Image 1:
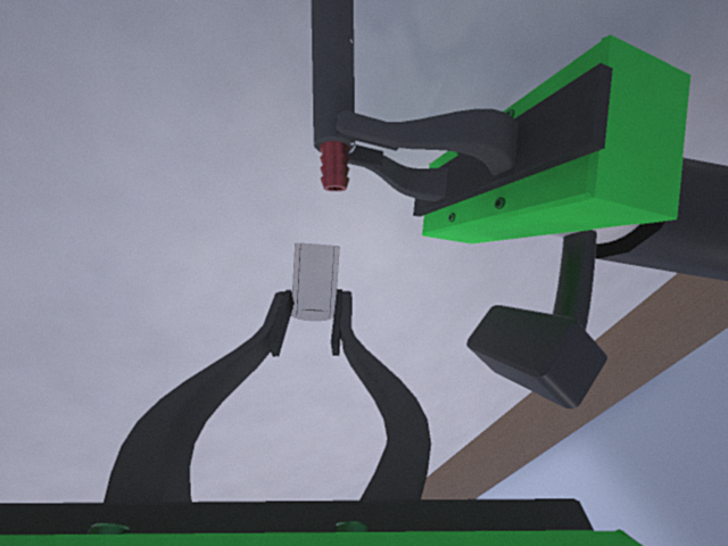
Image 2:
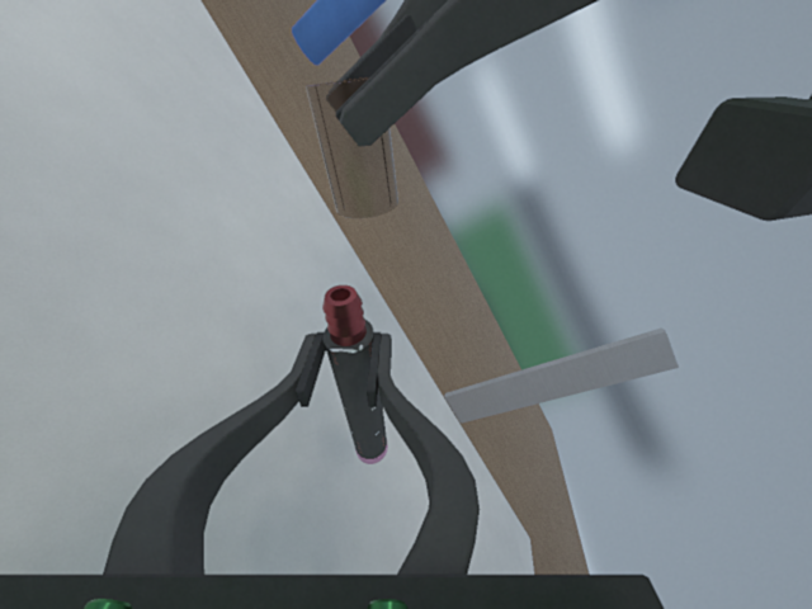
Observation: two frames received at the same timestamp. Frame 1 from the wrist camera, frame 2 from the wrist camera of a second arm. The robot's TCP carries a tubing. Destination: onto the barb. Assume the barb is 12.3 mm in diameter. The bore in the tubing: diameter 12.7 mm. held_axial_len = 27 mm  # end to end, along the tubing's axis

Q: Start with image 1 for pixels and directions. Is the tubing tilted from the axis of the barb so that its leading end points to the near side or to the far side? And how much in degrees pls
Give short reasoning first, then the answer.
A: If it were straight, the tubing would be seen about 86° from end-on
It's seen about 91° from end-on
Its rear end leans 91 - 86 = 5° to the far side, so its leading end points to the near side
=> near side, 5°

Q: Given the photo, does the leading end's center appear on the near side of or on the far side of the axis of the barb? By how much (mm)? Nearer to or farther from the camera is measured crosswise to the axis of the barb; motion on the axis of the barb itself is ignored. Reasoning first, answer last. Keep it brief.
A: Image 1: leading end at [317, 244], barb at [335, 188]
Image 2: leading end at [367, 206], barb at [340, 294]
Let g be the gap along the axis, d the offset away from image 1's camera, and s the offset to the right in image 1
s ≈ -7.1 mm
In image 1 it looks 19.8 mm out along the axis: 0.96 g + 0.26 d + 0.01 s = 19.8
In image 2 it looks 11.6 mm across the axis (right is positive): -0.99 d - 0.14 s = 11.6
Solving: g = 23.6 mm, d = -10.7 mm
=> near side, 10.7 mm

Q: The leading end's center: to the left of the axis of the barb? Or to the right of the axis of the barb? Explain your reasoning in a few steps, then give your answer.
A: Leading end at [317, 244], barb at [335, 188]
Gap along the axis ≈ 23.4 mm
Pushed straight on, it lands at [316, 180]
Its miss has a component of 18.4 px left
Scale that way ≈ 2.59 px/mm
Offset = 18.4 / 2.59 = 7.1 mm
=> left

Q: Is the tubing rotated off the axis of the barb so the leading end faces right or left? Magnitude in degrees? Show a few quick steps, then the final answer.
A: Leading end at [317, 244]
20 mm back along its center line: [314, 297]
If it were straight, that would be at [318, 298]
The difference has a component of 4.3 px left
At about 2.7 px/mm, that's 4.3 / 2.7 = 1.6 mm
Its rear end leans asin(1.6 / 20) = 5° that way, so its leading end points right
=> right, 5°

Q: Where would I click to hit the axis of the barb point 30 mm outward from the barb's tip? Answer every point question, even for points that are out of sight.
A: [336, 262]

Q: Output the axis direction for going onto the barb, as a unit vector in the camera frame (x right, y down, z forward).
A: [-0.01, -1.00, -0.04]

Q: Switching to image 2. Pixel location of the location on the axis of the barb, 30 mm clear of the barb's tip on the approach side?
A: [320, 195]

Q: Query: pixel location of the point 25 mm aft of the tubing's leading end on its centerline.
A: [346, 91]

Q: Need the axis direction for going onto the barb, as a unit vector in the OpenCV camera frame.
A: [0.01, 0.74, 0.68]

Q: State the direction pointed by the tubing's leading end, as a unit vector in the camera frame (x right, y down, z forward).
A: [0.10, 0.78, 0.62]

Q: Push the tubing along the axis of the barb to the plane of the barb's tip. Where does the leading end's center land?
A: [374, 276]
